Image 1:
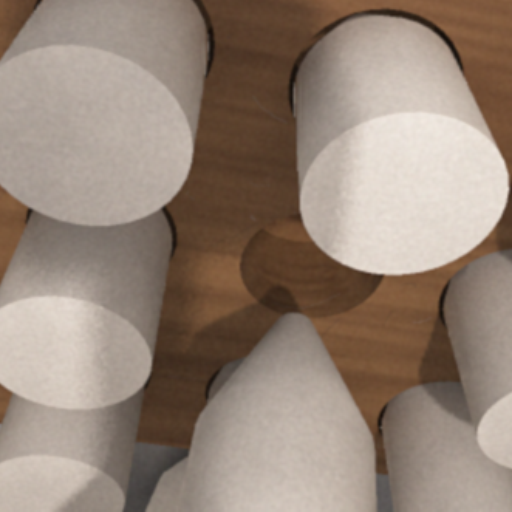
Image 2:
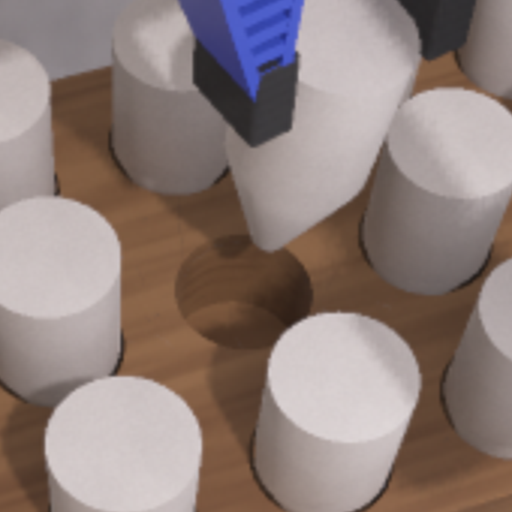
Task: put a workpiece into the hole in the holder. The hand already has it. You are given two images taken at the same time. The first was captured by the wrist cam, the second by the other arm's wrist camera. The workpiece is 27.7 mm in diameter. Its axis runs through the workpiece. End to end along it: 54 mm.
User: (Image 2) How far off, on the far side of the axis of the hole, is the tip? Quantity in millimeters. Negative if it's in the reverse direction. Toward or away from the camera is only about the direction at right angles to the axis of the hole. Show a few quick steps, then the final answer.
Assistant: Image 2: tip at (267, 237), hole at (243, 291)
Image 1: tip at (294, 326), hole at (312, 268)
Let g be the gap along the axis, d the offset away from image 2's camera, and s the offset to the right in image 2
s ≈ 3.2 mm
In image 2 it looks 11.2 mm out along the axis: 0.6 g + 0.8 d - 0.01 s = 11.2
In image 1 it looks -4.0 mm across the axis (right is positive): -0.72 d - 0.69 s = -4.0
Solving: g = 15.4 mm, d = 2.5 mm
So: 2.5

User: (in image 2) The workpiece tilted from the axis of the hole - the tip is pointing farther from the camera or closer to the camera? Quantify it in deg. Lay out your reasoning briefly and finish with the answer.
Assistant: Tip at (267, 237)
50 mm back along its center line: (334, 48)
If it were straight, that would be at (299, 45)
The difference has a component of 4.1 px farther from the camera
At about 4.47 px/mm, that's 4.1 / 4.47 = 0.9 mm
Its back end leans asin(0.9 / 50) = 1° that way, so its tip points closer to the camera
So: Closer, 1°

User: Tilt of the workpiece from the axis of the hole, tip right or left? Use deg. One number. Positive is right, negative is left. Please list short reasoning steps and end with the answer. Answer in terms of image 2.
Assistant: Tip at (267, 237)
50 mm back along its center line: (334, 48)
If it were straight, that would be at (299, 45)
The difference has a component of 34.8 px right
At about 5.92 px/mm, that's 34.8 / 5.92 = 5.9 mm
Its back end leans asin(5.9 / 50) = 7° that way, so its tip points left
So: -7

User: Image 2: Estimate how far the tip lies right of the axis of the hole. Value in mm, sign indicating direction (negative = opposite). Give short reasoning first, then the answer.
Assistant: Tip at (267, 237), hole at (243, 291)
Gap along the axis ≈ 15.4 mm
Pushed straight in, it lands at (260, 283)
Its miss has a component of 15.2 px right
Scale that way ≈ 4.68 px/mm
Offset = 15.2 / 4.68 = 3.2 mm
So: 3.2
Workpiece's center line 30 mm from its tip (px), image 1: (280, 475)
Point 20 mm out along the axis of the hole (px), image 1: (318, 347)
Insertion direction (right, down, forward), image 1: [0.01, -0.56, 0.83]
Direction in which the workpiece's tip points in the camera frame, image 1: [0.11, -0.50, 0.86]
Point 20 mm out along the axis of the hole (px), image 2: (252, 230)
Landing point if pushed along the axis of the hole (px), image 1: (292, 267)

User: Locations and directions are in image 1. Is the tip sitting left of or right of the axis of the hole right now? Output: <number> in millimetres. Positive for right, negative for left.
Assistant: -4.0

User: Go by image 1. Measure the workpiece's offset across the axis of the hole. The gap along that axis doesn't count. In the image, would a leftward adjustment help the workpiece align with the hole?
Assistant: No

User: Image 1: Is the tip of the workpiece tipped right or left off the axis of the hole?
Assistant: Right

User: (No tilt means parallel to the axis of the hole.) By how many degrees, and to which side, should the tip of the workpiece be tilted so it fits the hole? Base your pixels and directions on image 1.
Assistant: 6° to the left
